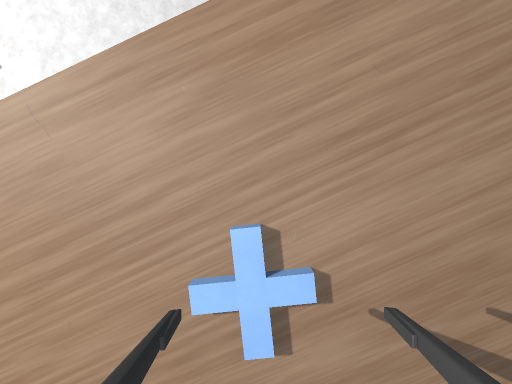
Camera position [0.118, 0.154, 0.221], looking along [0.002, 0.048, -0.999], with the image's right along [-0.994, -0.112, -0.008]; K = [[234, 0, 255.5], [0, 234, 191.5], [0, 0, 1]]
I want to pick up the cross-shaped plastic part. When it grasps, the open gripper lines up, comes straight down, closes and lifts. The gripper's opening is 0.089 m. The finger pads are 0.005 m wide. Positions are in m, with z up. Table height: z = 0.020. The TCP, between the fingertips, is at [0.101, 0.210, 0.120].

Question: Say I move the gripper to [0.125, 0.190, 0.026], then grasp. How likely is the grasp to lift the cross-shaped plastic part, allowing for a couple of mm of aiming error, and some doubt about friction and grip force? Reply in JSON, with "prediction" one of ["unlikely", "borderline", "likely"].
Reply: {"prediction": "unlikely"}

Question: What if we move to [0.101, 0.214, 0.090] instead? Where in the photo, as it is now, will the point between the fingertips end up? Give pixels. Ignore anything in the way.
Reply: [275, 289]

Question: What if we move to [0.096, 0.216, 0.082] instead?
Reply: [282, 287]
